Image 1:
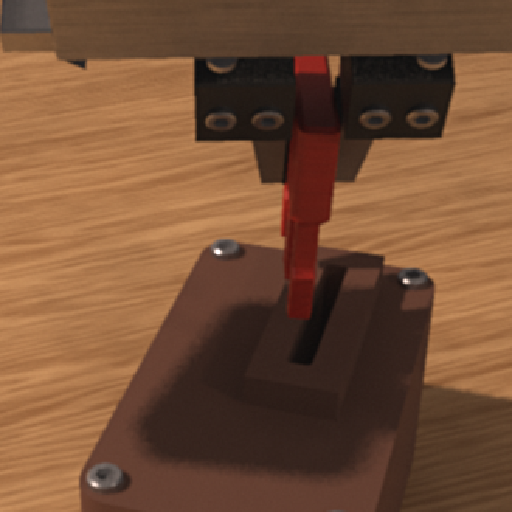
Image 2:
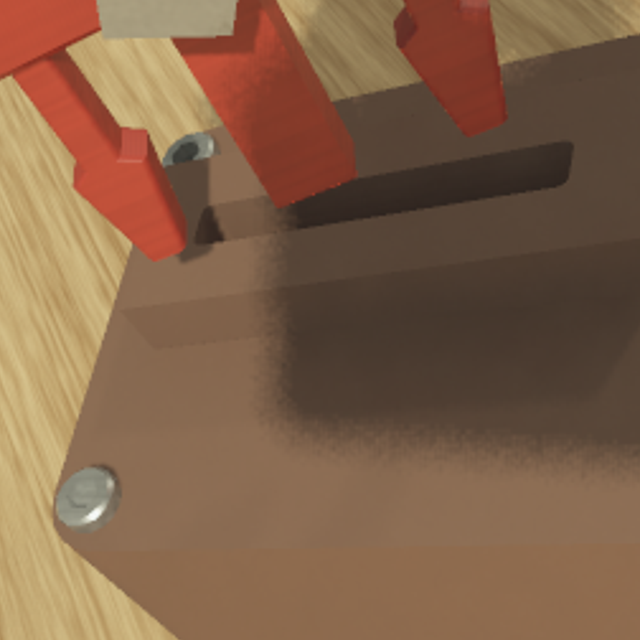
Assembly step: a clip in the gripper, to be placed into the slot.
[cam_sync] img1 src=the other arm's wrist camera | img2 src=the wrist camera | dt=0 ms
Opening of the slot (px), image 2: (368, 196)
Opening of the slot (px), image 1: (319, 312)
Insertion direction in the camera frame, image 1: [0.01, 0.81, 0.59]
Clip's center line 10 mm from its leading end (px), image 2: (269, 97)
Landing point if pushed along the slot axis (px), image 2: (358, 245)
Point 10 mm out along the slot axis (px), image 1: (321, 272)
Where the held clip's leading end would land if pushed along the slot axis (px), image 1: (292, 307)
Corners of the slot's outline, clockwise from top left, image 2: (203, 206), (575, 138), (567, 185), (191, 247)
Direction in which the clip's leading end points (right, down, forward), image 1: [-0.02, 0.80, 0.60]
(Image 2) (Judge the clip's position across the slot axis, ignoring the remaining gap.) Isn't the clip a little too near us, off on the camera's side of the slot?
Yes
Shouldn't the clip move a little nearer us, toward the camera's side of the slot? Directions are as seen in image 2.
No
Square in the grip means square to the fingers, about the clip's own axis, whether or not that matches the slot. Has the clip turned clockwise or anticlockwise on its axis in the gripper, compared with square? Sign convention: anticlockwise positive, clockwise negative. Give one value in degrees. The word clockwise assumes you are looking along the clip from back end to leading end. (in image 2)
0
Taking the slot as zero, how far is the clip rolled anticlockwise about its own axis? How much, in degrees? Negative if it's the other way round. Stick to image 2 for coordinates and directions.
16
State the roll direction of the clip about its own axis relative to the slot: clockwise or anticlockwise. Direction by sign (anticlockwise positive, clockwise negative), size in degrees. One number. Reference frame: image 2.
16
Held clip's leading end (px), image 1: (294, 271)
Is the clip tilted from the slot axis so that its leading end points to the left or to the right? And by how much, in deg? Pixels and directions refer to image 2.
1 degree left
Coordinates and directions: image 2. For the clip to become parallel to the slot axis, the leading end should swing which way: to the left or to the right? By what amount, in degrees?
1 degree right
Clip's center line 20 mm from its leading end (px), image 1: (302, 188)
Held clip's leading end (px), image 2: (317, 179)
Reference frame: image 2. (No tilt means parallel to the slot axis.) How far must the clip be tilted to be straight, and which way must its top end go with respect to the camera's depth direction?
2 degrees, top end toward the camera
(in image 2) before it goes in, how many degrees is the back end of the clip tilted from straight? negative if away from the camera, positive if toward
-2°
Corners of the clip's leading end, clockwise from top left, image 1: (280, 228), (300, 229), (310, 318), (287, 318)
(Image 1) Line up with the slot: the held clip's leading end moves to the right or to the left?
Right
